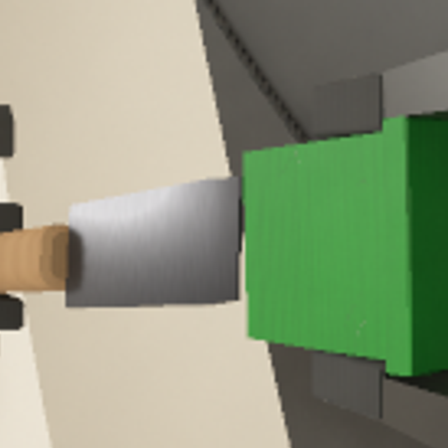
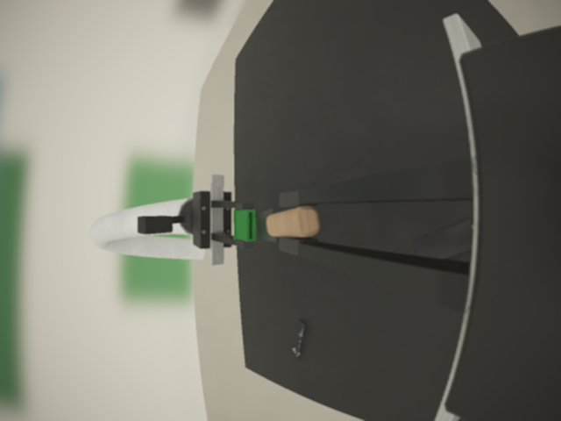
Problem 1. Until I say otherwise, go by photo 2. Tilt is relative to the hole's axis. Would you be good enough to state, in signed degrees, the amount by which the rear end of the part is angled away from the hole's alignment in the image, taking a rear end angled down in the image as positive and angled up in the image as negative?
-2.6°
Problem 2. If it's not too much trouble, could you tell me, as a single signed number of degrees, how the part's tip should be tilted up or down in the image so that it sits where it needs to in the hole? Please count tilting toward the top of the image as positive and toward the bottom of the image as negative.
+2.6°
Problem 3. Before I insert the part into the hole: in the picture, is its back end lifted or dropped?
Lifted
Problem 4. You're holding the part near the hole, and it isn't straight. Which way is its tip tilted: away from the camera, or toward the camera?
away
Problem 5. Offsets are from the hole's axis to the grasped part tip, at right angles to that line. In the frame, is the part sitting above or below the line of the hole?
Below
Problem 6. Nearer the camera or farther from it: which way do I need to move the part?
Nearer the camera.
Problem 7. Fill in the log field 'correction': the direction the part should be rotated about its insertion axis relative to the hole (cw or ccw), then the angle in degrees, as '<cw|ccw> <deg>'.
cw 6.2
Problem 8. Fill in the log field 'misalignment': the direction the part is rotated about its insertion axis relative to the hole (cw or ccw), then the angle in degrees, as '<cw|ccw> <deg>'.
ccw 6.2
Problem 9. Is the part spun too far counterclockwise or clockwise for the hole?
Counterclockwise
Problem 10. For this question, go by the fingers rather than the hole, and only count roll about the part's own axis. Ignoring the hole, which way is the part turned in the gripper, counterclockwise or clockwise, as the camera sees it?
It's turned counterclockwise in the gripper.
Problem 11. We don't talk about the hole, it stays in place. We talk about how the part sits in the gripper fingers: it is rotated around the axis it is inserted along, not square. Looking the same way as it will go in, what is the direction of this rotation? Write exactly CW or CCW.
CCW
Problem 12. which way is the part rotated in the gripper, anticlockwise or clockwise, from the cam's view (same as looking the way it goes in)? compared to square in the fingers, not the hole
anticlockwise
